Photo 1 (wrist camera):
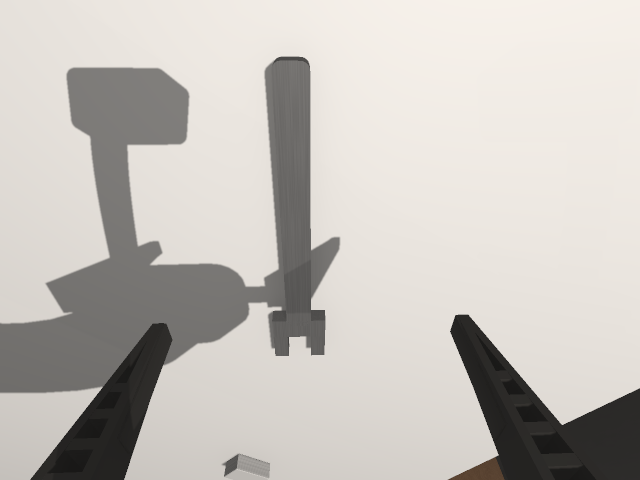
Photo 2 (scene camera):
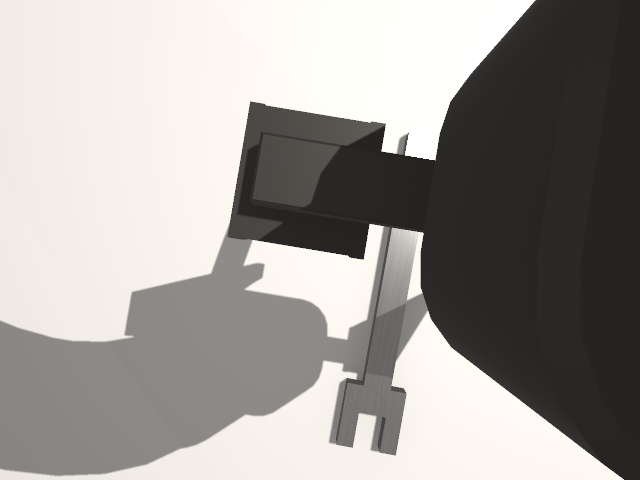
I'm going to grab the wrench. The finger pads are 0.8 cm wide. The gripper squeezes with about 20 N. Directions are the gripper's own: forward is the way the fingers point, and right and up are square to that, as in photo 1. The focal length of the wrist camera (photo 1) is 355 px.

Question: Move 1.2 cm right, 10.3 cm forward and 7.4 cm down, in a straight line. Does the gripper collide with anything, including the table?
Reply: Yes

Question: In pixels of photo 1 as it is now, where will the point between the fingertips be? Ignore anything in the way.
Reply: (329, 281)
